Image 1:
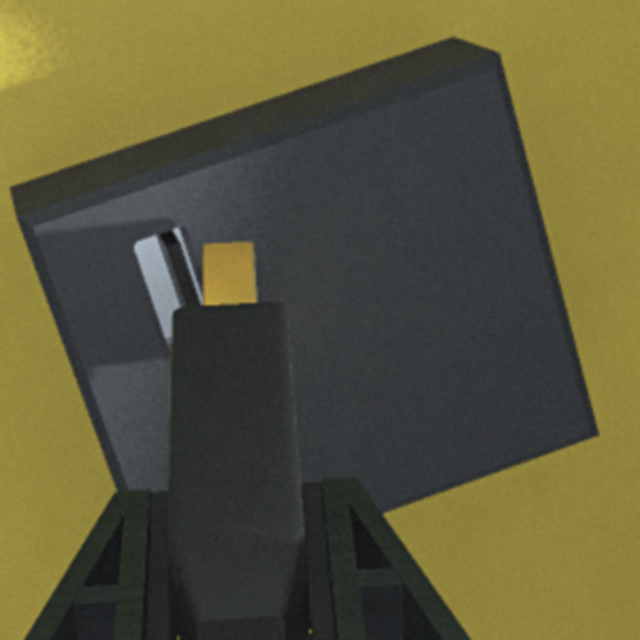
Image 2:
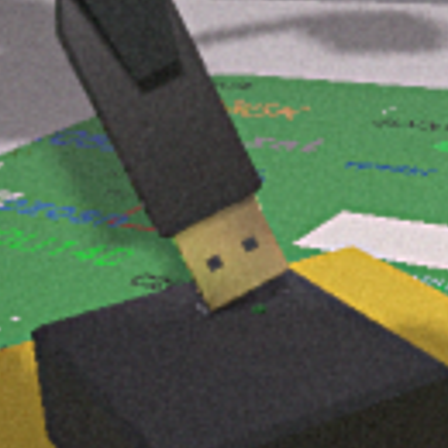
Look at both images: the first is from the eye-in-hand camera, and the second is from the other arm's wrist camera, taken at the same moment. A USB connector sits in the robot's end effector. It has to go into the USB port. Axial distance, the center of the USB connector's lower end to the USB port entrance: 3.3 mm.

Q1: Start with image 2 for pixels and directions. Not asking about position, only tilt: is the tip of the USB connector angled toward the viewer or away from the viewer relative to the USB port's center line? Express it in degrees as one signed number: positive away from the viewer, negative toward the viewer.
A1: -5
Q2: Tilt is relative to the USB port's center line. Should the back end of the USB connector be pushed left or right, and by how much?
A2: Right, 20°
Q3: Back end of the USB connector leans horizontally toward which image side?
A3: Left
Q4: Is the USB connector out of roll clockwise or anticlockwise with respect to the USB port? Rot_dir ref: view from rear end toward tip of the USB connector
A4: Clockwise
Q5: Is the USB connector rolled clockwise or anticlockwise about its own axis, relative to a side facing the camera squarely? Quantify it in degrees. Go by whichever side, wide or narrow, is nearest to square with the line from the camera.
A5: 5° anticlockwise
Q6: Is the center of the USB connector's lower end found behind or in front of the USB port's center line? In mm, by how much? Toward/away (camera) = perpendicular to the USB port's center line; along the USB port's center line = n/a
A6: 4.0 mm in front
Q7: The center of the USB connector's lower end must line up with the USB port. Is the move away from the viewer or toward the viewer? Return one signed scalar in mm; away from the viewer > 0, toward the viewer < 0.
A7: 4.0
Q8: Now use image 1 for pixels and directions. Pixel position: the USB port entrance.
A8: [181, 299]
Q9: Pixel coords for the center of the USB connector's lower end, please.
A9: [231, 300]
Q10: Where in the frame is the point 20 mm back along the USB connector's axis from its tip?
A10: [236, 433]
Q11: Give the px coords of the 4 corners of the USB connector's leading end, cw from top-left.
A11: [201, 242], [253, 239], [260, 355], [210, 358]
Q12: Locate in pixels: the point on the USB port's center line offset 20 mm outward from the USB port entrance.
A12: [212, 354]
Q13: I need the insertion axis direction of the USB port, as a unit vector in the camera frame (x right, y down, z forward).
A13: [-0.19, -0.31, 0.93]
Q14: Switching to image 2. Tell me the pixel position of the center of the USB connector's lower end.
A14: [247, 287]
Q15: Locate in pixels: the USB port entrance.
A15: [241, 298]
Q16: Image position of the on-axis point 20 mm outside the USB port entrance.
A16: [226, 160]
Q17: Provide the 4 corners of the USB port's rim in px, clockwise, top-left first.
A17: [192, 304], [272, 280], [289, 292], [208, 317]
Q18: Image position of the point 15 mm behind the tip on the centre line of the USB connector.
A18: [198, 189]
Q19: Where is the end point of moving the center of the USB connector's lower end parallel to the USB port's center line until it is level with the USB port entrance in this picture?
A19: [249, 309]
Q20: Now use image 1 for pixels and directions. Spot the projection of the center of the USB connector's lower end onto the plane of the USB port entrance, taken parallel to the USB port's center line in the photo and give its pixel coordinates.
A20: [226, 292]
